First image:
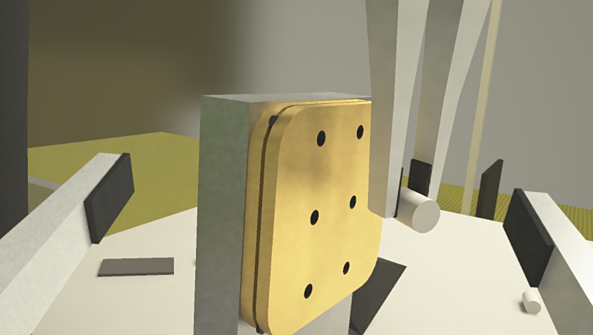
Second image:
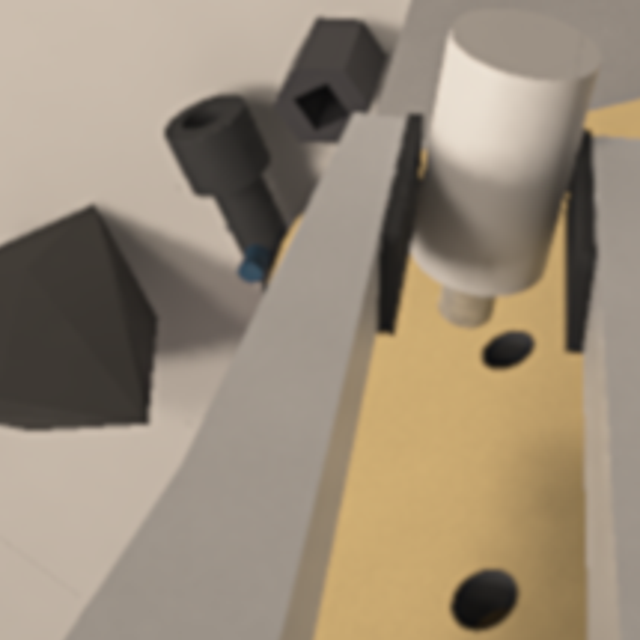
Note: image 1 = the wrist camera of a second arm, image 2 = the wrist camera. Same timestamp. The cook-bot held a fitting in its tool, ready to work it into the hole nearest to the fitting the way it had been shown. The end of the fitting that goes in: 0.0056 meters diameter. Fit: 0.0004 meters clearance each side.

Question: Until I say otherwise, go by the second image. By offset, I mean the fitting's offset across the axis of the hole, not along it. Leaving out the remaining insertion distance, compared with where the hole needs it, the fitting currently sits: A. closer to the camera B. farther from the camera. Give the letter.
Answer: A
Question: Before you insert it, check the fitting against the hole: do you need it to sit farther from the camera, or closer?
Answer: Farther
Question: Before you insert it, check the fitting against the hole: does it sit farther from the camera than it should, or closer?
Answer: Closer
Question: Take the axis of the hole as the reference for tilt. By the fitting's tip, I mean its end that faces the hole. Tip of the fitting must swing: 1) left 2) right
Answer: 2
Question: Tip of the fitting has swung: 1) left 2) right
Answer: 1
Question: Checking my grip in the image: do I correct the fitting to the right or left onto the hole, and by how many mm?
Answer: Right, 2.5 mm
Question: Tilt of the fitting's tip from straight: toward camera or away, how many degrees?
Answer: Away, 8°
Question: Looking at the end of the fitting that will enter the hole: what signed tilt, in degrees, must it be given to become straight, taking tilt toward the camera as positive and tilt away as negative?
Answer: 8°
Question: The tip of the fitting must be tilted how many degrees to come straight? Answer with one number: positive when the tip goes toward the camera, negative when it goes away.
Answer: +8°
